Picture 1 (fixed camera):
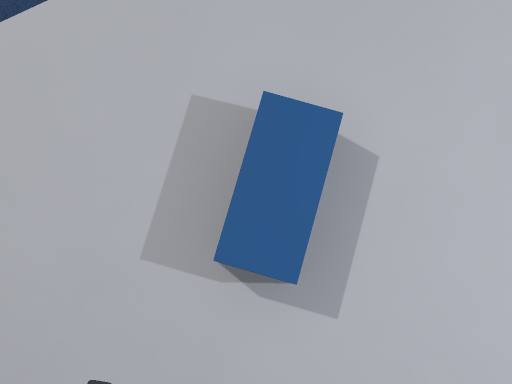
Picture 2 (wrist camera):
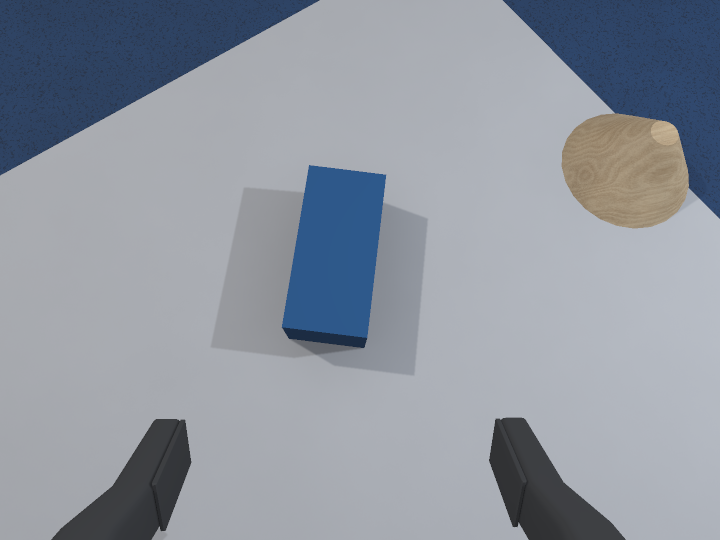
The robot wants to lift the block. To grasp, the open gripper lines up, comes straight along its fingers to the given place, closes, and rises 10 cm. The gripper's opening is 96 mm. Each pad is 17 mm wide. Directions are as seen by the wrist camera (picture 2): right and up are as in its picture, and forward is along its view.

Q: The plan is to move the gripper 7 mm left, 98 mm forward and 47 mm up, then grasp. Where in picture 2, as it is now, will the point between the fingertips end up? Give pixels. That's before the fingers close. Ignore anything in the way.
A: (336, 282)

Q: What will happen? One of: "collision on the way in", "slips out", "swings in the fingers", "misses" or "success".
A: slips out

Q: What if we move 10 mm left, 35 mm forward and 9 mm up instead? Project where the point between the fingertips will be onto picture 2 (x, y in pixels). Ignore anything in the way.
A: (318, 386)

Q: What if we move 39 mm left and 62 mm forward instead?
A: (257, 392)

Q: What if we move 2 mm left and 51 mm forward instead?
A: (341, 399)

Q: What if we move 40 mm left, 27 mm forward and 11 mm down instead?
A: (235, 446)

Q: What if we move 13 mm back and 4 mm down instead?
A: (340, 467)

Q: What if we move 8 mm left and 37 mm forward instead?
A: (325, 407)
